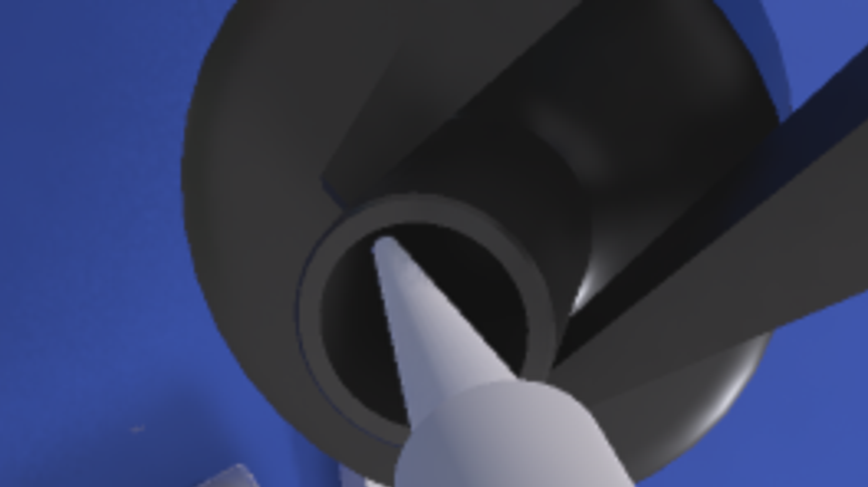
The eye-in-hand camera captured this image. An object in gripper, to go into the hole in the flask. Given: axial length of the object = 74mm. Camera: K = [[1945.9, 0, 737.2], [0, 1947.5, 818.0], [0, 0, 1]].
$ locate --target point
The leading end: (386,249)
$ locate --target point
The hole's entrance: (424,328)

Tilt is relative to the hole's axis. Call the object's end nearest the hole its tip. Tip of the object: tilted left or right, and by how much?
Left by 21°
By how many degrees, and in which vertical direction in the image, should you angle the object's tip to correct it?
11° down
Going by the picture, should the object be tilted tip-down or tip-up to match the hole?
tip-down
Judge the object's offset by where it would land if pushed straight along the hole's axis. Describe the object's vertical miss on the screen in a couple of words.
Too far up
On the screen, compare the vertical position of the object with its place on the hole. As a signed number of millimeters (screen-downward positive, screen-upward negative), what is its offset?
-8 mm
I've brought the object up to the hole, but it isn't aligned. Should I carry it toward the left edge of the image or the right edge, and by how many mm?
The right edge, 1 mm
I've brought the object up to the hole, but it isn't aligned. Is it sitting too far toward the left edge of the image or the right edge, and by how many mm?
The left edge, 1 mm
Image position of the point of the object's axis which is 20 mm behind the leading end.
(450,376)
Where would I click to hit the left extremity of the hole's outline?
(320,328)
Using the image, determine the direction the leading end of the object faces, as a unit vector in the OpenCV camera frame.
[-0.33, -0.62, 0.71]
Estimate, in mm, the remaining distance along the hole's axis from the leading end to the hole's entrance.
8 mm
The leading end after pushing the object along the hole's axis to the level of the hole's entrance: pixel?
(404,225)
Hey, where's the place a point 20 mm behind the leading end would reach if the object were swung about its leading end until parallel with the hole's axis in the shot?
(328,323)
